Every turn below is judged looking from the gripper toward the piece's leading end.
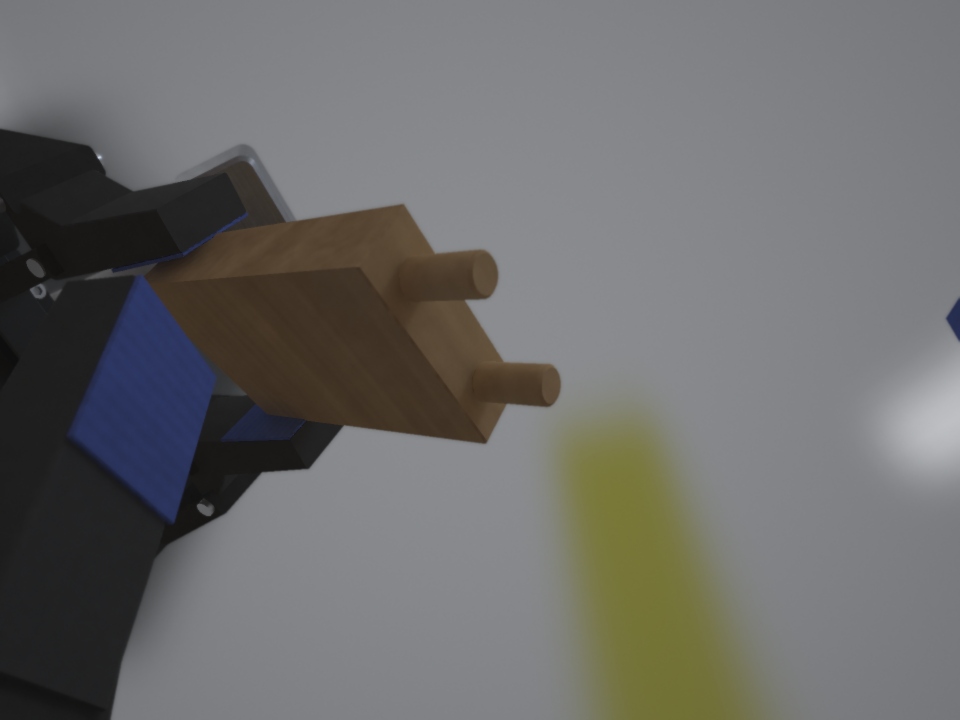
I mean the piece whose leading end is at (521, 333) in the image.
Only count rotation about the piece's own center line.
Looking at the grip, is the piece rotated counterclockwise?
no
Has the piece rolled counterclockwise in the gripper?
no
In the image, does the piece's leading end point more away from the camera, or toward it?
toward
